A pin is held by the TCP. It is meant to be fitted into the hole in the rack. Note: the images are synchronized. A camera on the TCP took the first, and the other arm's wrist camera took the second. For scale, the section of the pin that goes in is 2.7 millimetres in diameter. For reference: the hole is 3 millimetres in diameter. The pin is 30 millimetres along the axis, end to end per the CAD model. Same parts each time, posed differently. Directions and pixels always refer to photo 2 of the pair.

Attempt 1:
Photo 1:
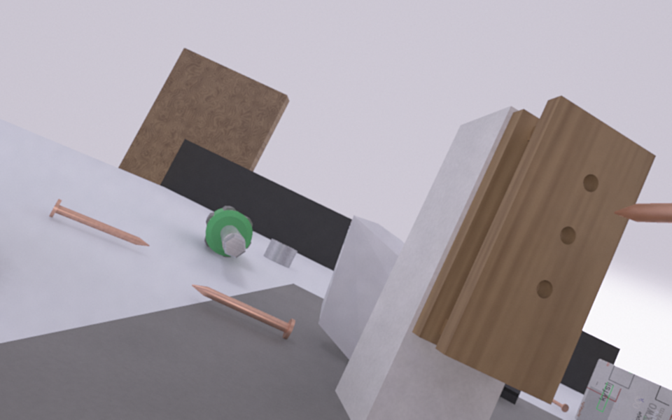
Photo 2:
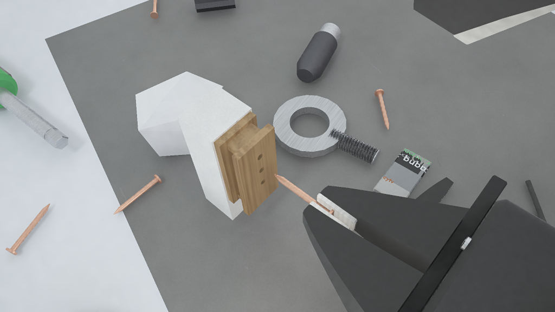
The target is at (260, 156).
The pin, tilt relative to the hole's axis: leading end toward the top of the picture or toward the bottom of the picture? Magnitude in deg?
0°
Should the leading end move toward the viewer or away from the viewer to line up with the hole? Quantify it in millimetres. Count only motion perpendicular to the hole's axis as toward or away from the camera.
Toward, 5.0 mm
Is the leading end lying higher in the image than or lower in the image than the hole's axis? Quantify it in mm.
Lower, 2.4 mm
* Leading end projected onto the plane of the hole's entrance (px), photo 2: (260, 164)
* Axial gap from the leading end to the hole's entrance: 7.7 mm

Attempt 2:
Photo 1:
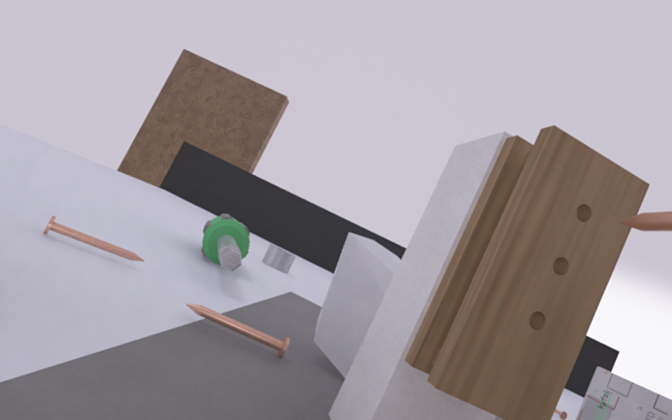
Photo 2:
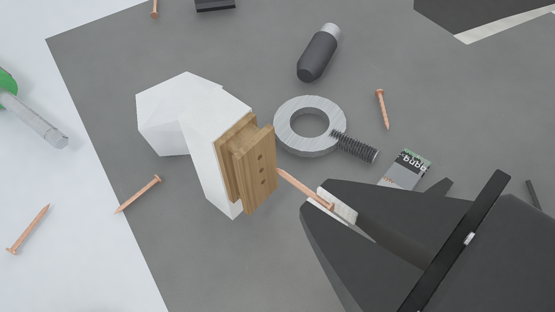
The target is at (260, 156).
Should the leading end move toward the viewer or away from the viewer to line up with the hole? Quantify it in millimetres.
Toward, 1.4 mm
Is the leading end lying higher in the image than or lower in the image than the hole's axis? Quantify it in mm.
Lower, 0.1 mm
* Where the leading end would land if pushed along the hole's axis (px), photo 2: (261, 157)
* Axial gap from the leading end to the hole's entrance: 7.6 mm
